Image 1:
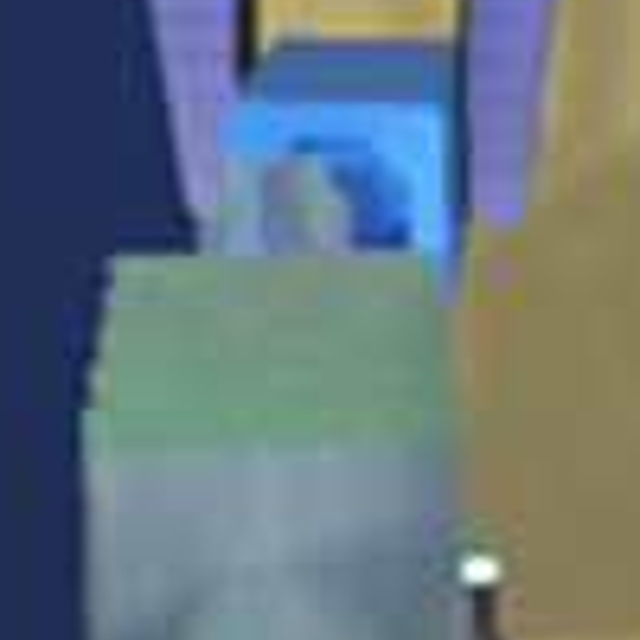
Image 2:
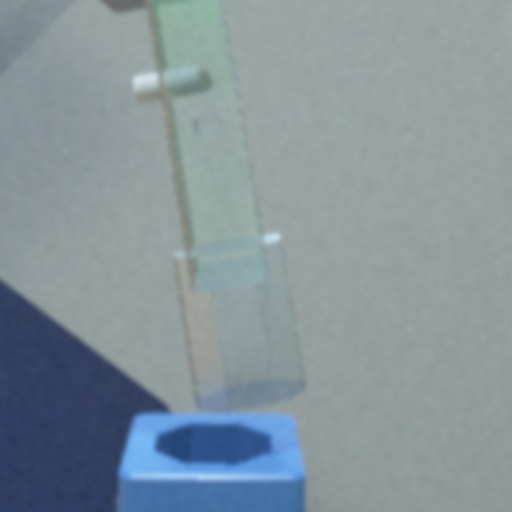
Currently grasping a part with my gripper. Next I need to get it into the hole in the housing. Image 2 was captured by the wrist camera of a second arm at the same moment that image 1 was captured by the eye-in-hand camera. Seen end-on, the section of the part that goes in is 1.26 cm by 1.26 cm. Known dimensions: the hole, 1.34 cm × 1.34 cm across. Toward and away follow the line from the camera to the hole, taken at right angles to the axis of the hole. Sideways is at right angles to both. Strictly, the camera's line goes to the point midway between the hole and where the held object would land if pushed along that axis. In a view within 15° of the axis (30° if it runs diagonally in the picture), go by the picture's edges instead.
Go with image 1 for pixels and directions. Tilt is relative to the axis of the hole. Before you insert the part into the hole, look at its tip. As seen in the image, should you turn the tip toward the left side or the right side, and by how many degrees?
The right side, 10.2 degrees

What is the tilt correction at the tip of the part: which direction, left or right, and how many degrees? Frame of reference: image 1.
Right, 10.2°

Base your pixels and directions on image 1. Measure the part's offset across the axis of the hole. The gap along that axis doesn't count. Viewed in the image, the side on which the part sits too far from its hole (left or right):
Left
